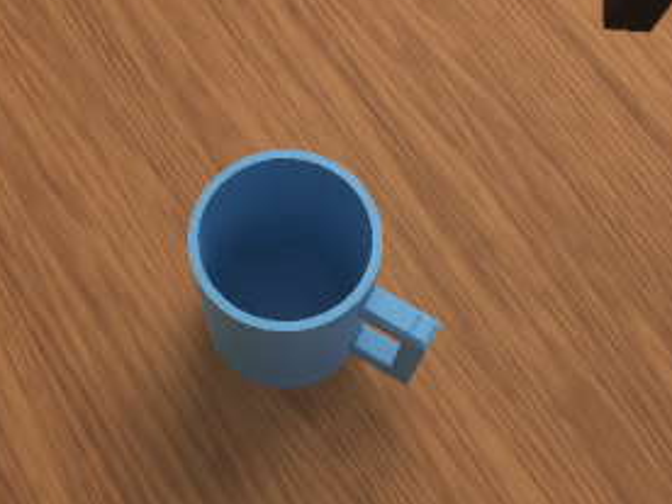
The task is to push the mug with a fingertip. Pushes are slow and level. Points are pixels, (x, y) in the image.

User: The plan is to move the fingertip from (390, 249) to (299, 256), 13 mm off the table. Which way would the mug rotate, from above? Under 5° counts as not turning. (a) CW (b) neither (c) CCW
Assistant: c
